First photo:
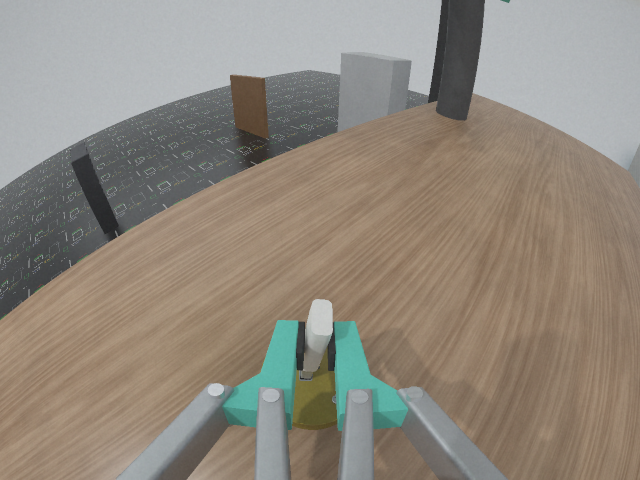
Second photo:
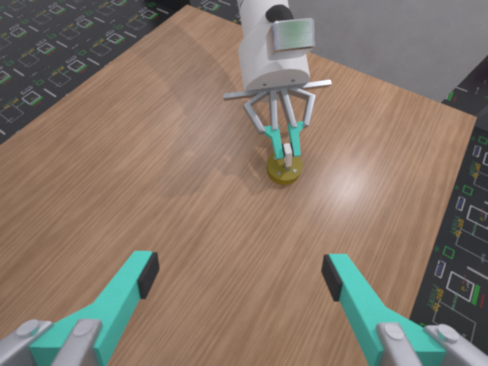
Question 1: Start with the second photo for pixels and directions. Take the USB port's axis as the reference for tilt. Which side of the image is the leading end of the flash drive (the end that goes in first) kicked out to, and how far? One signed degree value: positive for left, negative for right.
-6.9°
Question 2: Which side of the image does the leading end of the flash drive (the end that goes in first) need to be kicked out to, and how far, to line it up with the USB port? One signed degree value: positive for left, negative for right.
6.9°
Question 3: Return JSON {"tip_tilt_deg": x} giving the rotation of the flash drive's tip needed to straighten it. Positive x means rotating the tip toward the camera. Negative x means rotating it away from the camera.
{"tip_tilt_deg": 4.1}
